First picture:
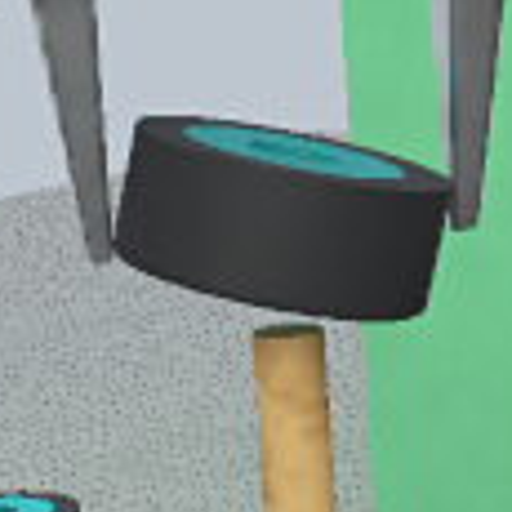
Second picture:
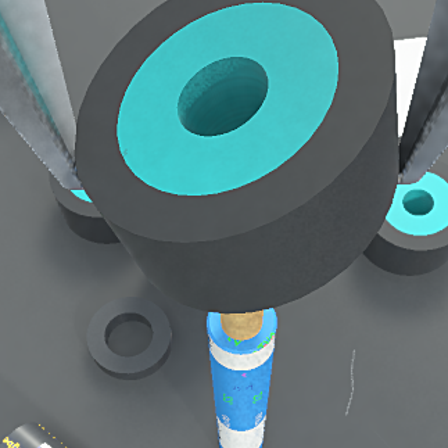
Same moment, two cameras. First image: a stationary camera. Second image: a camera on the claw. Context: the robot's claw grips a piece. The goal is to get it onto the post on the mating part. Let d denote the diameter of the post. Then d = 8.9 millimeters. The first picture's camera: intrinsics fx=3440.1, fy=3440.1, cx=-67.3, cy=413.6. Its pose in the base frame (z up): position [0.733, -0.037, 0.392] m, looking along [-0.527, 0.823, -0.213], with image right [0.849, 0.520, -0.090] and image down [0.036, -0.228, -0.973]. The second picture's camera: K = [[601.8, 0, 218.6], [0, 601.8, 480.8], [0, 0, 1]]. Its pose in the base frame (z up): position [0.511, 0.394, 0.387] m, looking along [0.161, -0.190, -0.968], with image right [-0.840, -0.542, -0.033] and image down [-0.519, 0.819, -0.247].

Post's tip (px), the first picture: [287, 330]
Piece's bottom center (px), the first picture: [267, 281]
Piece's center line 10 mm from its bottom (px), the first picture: [283, 202]
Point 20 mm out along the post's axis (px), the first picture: [276, 170]
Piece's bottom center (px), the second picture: [255, 192]
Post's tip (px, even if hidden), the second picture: [242, 204]
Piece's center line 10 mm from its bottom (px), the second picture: [236, 138]
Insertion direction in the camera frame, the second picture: [0.03, 0.25, 0.97]
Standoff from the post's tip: 6 mm
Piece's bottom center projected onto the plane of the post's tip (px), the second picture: [254, 219]
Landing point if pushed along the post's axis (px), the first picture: [270, 327]
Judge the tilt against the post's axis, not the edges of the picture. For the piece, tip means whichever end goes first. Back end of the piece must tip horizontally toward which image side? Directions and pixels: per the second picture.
Right
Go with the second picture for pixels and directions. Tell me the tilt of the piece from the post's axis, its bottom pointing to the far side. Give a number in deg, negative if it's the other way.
-1
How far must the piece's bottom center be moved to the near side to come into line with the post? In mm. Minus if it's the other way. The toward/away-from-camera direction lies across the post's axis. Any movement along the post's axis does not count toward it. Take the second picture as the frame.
-3
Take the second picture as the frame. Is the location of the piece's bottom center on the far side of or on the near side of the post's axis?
Near side
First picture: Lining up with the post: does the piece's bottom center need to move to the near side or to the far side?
Near side
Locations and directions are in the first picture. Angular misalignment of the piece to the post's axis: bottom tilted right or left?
Left
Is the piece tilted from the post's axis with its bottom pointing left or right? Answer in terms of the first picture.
Left
